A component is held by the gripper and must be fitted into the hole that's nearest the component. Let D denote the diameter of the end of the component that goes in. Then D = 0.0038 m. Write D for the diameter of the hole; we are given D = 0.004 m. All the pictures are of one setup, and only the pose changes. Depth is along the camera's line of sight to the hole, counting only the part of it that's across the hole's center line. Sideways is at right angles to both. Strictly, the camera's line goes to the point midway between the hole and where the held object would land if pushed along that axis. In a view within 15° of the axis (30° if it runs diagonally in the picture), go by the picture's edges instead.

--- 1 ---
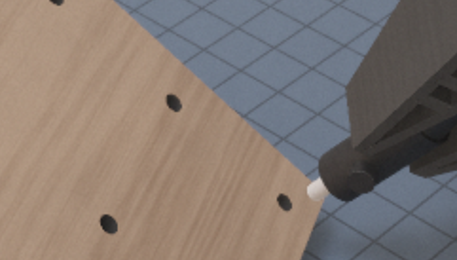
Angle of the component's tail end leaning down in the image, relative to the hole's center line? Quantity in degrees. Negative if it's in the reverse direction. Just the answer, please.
0
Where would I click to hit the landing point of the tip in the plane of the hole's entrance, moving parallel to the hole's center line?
(294,205)
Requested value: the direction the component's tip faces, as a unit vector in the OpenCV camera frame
[-0.58, 0.34, 0.74]

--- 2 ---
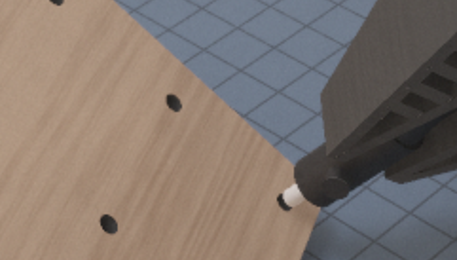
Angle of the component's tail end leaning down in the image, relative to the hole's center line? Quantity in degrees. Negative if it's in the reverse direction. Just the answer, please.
0
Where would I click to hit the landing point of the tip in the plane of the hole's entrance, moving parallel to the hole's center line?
(284,202)
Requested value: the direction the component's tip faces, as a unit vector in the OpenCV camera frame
[-0.58, 0.34, 0.74]

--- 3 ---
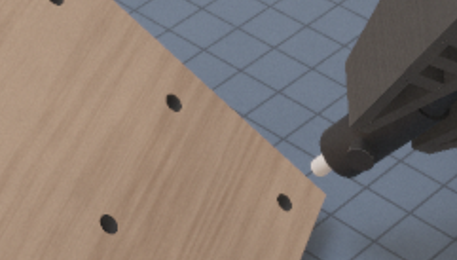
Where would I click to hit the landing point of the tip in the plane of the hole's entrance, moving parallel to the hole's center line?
(281,193)
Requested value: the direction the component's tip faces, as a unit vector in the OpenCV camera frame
[-0.52, 0.30, 0.80]

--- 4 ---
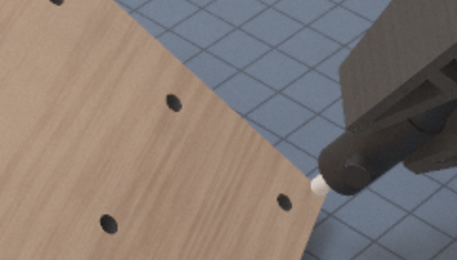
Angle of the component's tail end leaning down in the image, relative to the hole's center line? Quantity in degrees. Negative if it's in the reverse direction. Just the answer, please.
-3
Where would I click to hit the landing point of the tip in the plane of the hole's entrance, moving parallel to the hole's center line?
(287,208)
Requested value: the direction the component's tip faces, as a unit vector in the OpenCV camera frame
[-0.49, 0.34, 0.80]

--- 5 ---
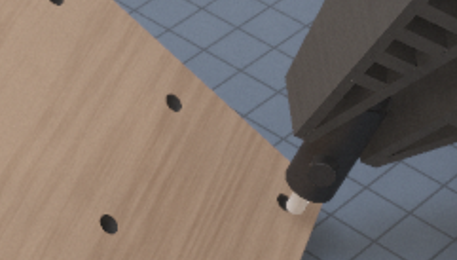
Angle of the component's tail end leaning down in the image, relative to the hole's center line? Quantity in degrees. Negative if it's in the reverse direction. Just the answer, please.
-19
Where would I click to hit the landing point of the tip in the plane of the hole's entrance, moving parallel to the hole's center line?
(290,210)
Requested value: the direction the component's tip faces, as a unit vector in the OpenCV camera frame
[-0.34, 0.58, 0.74]

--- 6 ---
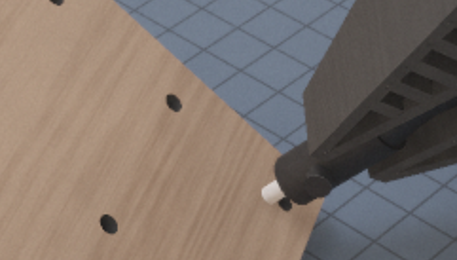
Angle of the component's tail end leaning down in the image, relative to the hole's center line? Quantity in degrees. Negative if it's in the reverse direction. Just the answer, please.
2
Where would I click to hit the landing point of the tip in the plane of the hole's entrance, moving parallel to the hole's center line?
(266,197)
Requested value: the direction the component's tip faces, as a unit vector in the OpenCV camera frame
[-0.62, 0.32, 0.71]

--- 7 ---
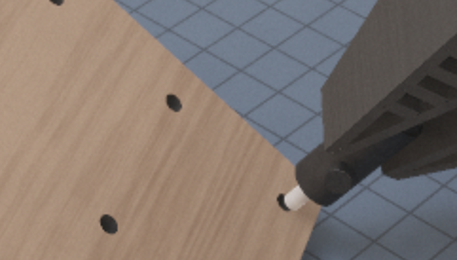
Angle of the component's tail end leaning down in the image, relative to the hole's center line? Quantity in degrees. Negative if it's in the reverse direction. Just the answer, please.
-5
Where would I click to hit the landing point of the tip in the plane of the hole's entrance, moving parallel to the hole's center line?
(289,204)
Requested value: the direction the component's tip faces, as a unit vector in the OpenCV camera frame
[-0.58, 0.44, 0.69]

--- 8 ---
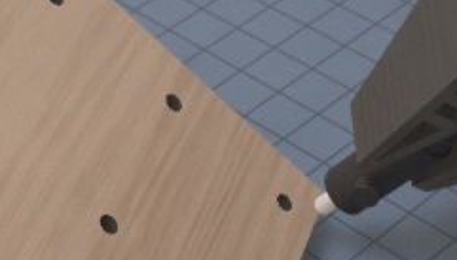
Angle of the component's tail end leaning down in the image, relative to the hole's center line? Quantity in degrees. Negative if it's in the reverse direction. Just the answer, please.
-1
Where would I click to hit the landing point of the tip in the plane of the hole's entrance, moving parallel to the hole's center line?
(318,208)
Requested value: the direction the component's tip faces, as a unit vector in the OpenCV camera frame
[-0.55, 0.34, 0.76]
